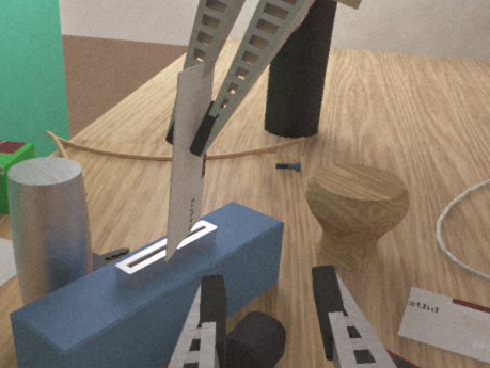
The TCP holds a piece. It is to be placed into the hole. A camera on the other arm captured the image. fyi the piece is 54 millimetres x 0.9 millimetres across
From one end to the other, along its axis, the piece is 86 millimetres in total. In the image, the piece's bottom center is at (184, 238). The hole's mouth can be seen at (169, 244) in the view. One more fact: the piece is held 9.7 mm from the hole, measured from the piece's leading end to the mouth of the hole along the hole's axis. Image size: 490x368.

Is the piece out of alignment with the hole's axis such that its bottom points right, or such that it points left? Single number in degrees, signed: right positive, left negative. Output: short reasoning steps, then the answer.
Bottom at (184, 238)
50 mm back along its center line: (192, 142)
If it were straight, that would be at (185, 144)
The difference has a component of 6.4 px right
At about 2.16 px/mm, that's 6.4 / 2.16 = 3.0 mm
Its back end leans asin(3.0 / 50) = 3° that way, so its bottom points left
Answer: -3

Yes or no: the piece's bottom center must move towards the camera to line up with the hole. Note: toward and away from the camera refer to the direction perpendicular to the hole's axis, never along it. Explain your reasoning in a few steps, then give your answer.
Bottom at (184, 238), hole at (169, 244)
Gap along the axis ≈ 9.7 mm
Pushed straight in, it lands at (183, 254)
Its miss has a component of 10.0 px towards the camera
Scale that way ≈ 1.02 px/mm
Offset = 10.0 / 1.02 = 9.8 mm
Answer: no

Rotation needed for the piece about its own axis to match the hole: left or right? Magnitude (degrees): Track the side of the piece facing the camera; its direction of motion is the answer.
25° left

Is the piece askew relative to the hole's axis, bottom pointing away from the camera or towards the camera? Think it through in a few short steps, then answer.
If it were straight, the piece would be seen about 60° from end-on
It's seen about 64° from end-on
Its back end leans 64 - 60 = 4° away from the camera, so its bottom points towards the camera
Answer: towards
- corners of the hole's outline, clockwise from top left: (127, 264), (203, 225), (206, 227), (130, 267)
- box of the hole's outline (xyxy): [127, 225, 206, 267]
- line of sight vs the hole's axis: 59°
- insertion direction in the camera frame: [-0.05, 0.89, 0.45]
